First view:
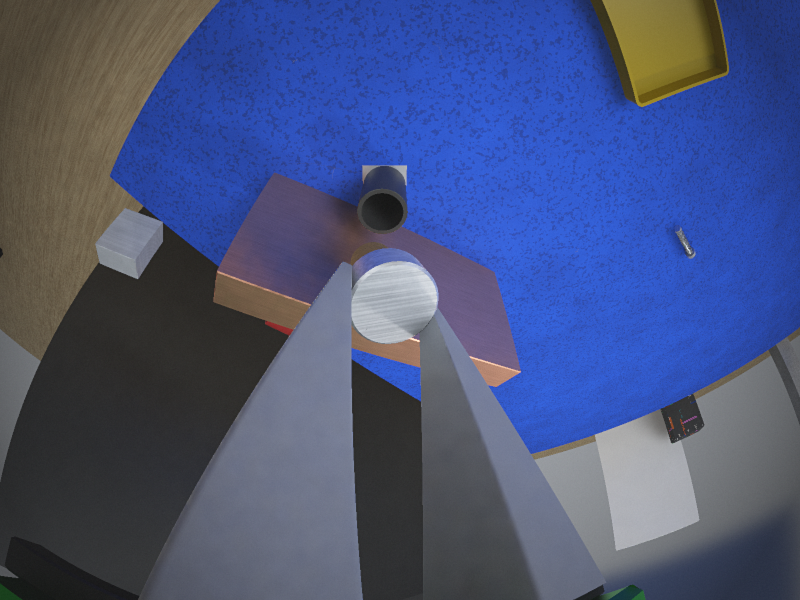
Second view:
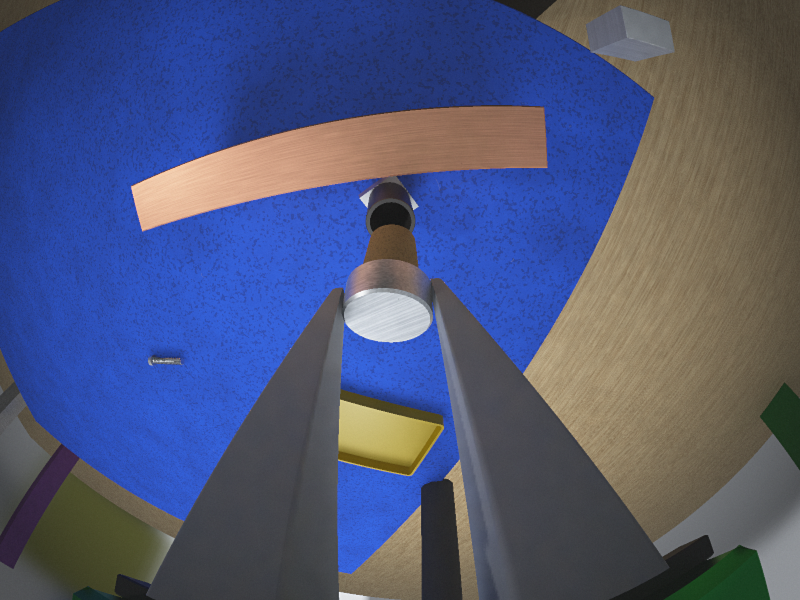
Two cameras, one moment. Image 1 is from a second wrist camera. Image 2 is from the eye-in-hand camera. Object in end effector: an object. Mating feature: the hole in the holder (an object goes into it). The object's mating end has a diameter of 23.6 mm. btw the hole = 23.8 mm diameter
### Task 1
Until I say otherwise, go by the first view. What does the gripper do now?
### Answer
Tilt the object's rear end 13° to the left and 14° away from the viewer, pivoting on its tip. Shift the object 2.8 mm to the right and 4.9 mm toward the viewer. Then guide it straight in.
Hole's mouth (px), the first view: (382, 212)
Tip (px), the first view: (372, 263)
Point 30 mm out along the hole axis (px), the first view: (380, 239)
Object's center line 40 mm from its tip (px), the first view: (393, 304)
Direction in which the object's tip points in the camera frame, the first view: [-0.27, -0.46, 0.85]
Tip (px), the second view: (392, 242)
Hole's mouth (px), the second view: (390, 222)
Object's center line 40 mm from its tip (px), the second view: (387, 316)
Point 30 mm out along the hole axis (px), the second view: (391, 242)
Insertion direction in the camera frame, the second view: [-0.05, -0.54, 0.84]
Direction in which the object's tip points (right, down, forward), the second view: [0.03, -0.78, 0.62]
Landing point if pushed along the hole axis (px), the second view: (390, 212)
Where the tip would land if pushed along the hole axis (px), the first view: (376, 219)
